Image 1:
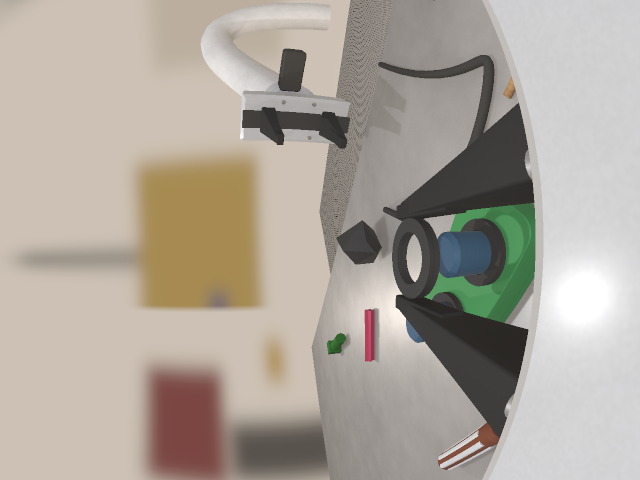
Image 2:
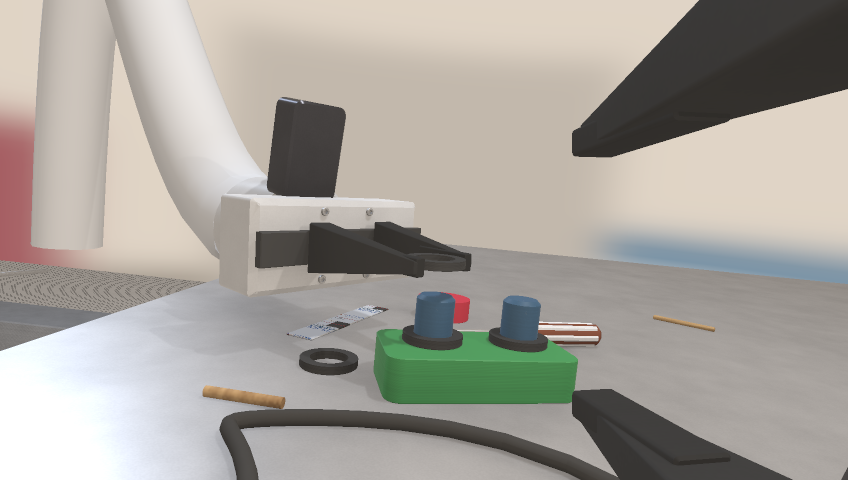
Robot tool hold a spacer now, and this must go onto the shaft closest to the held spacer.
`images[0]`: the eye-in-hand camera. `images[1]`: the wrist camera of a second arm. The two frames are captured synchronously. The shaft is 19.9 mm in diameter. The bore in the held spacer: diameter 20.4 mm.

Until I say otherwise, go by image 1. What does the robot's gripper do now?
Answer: Swing the spacer's back end 2 degrees down in the image, pivoting on its leading end. Shift the spacer 2.9 mm away from the camera. Then guide it straight on.
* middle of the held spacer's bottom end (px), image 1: (418, 258)
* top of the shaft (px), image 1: (442, 255)
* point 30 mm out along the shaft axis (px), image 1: (378, 259)
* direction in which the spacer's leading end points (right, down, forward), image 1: [0.99, 0.00, 0.16]
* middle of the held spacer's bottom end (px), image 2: (435, 266)
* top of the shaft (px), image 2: (436, 294)
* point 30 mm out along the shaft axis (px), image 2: (442, 236)
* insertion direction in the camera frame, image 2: [-0.09, 0.99, 0.09]
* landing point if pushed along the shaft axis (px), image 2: (432, 293)
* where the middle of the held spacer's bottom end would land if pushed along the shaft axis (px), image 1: (446, 255)
